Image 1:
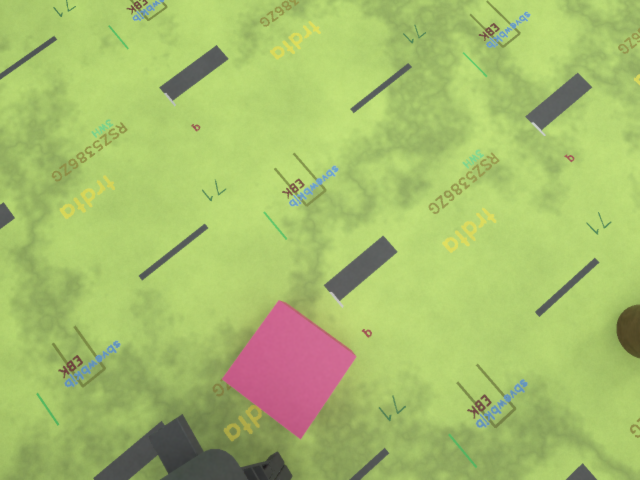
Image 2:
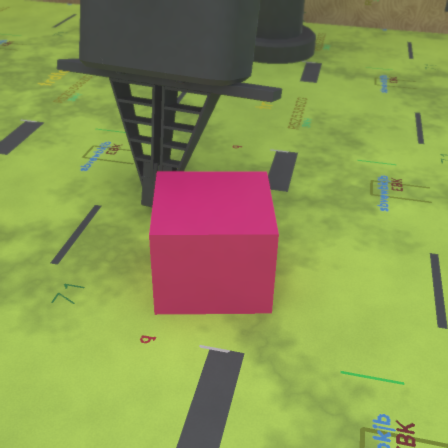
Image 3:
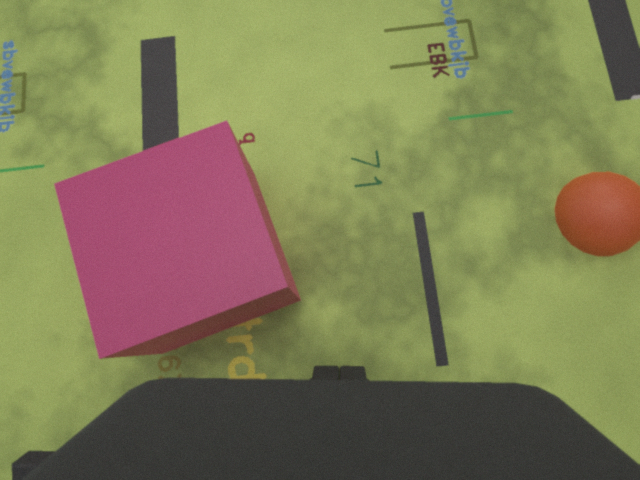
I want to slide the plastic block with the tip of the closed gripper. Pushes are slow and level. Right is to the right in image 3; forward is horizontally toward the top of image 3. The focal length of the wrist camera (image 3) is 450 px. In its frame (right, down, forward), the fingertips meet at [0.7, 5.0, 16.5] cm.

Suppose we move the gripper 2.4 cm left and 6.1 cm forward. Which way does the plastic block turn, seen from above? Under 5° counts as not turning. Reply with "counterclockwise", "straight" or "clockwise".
counterclockwise
